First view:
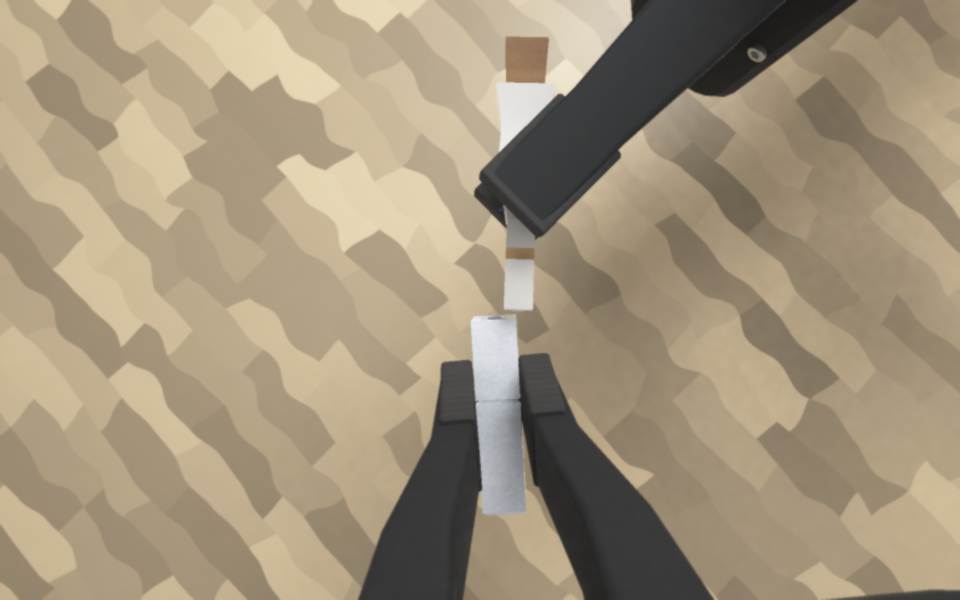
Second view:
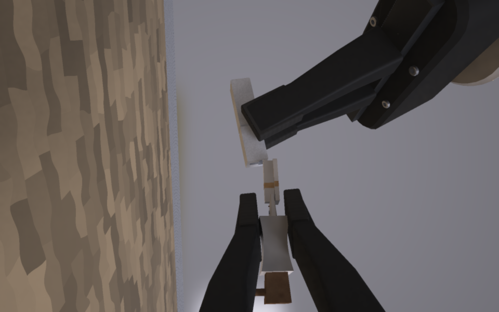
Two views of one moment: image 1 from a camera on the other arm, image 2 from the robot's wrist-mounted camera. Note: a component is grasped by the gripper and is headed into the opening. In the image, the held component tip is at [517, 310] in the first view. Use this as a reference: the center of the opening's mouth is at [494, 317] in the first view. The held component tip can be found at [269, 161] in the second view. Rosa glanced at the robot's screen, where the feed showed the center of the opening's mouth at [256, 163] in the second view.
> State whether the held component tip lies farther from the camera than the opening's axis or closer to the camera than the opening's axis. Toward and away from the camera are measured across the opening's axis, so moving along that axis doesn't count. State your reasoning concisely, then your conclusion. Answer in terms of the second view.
The second view: leading end at [269, 161], opening at [256, 163]
The first view: leading end at [517, 310], opening at [494, 317]
Let g be the gap along the axis, d the offset away from the second view's camera, and s the offset to the right in the second view
s ≈ 6.1 mm
In the second view it looks 0.4 mm out along the axis: 0.95 g + 0.31 d - 0.01 s = 0.4
In the first view it looks 5.4 mm across the axis (right is positive): -0.99 d + 0.14 s = 5.4
Solving: g = 2.0 mm, d = -4.6 mm
Answer: closer

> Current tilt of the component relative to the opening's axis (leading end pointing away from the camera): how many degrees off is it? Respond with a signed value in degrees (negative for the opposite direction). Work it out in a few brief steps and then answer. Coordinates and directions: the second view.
If it were straight, the component would be seen about 72° from end-on
It's seen about 65° from end-on
Its rear end leans 72 - 65 = 7° closer to the camera, so its leading end points farther from the camera
Answer: 7

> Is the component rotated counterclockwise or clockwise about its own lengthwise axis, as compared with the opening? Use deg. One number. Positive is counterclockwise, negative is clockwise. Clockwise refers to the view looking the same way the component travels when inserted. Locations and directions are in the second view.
2

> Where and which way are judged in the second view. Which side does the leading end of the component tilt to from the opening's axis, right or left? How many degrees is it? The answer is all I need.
right, 9°
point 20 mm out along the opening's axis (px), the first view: [489, 231]
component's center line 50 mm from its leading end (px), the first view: [525, 92]
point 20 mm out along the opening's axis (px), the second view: [265, 203]
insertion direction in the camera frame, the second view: [-0.19, -0.92, 0.34]
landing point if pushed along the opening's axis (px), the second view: [268, 157]
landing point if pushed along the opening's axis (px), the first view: [518, 319]

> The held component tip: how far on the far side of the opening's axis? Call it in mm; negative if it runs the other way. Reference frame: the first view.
-5.3
